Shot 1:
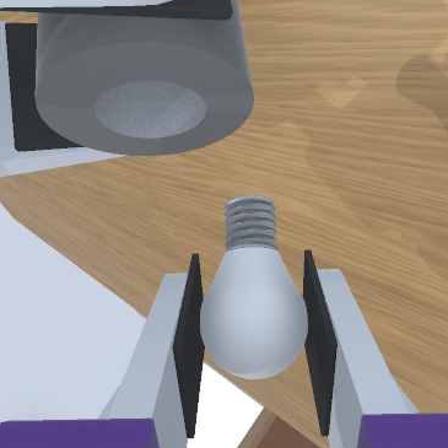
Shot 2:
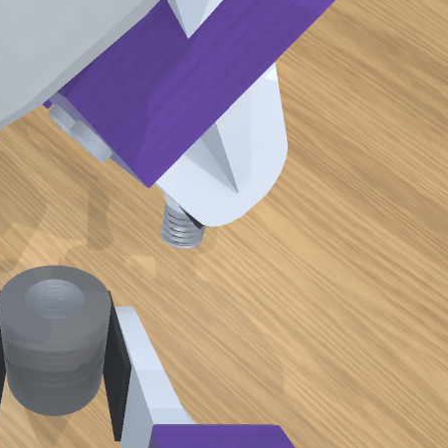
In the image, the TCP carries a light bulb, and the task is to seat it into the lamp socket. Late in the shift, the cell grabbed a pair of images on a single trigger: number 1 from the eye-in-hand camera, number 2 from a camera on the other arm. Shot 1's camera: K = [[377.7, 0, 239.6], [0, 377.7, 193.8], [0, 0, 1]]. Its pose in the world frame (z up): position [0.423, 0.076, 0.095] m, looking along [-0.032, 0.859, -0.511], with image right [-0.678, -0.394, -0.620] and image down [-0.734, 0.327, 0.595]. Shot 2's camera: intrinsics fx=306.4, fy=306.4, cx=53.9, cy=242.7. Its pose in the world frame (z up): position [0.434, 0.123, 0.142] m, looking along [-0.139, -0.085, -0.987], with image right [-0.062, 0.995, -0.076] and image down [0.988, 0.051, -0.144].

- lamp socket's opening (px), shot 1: (152, 113)
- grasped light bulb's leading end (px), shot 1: (249, 204)
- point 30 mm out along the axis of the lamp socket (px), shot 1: (171, 376)
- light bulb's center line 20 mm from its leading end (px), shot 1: (252, 290)
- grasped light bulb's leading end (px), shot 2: (180, 237)
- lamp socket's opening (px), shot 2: (54, 297)
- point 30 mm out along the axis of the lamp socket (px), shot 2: (54, 167)
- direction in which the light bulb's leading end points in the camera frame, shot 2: [0.06, 0.78, 0.63]
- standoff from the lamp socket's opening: 1.0 mm
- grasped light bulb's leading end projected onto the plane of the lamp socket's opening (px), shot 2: (179, 240)
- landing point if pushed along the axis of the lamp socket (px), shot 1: (249, 200)

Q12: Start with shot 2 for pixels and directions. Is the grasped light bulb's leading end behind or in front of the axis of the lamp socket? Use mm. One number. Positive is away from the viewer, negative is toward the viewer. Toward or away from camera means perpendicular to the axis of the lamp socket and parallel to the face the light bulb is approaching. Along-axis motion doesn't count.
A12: +35.2

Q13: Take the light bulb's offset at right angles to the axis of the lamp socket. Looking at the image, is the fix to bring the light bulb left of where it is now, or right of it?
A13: The fix is to bring it left.

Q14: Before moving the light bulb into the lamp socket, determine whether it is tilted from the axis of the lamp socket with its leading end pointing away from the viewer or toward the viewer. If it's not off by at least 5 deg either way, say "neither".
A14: away
